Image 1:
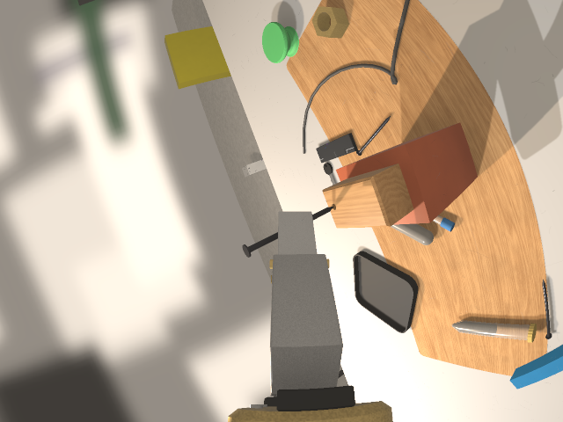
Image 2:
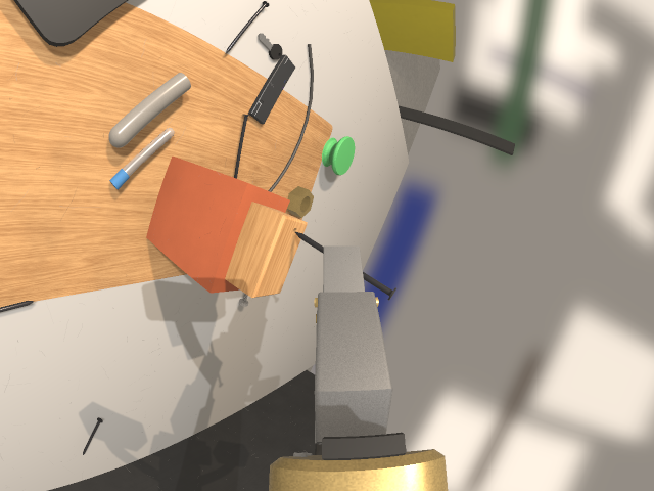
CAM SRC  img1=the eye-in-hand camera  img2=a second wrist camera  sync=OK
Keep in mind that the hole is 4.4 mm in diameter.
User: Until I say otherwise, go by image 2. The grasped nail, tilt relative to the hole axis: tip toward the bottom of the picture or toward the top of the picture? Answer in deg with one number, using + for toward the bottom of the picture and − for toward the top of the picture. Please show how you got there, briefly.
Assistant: Tip at (294, 231)
50 mm back along its center line: (358, 272)
If it were straight, that would be at (362, 262)
The difference has a component of 10.4 px toward the bottom of the picture
At about 1.69 px/mm, that's 10.4 / 1.69 = 6.2 mm
Its tail end leans asin(6.2 / 50) = 7° that way, so its tip points toward the top of the picture
Answer: -7
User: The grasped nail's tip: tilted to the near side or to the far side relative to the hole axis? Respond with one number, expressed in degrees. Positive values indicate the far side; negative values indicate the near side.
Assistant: -2
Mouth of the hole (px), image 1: (333, 206)
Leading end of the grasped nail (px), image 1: (333, 206)
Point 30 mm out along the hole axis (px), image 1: (300, 223)
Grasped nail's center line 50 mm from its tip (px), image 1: (279, 234)
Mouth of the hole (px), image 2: (294, 231)
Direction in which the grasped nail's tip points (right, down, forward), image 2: [-0.79, -0.50, 0.35]
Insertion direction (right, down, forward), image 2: [-0.84, -0.38, 0.38]
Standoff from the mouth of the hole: 0.2 mm
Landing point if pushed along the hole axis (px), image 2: (294, 231)
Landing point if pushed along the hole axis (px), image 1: (333, 206)
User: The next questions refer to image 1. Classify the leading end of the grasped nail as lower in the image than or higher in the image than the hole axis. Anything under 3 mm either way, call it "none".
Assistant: none
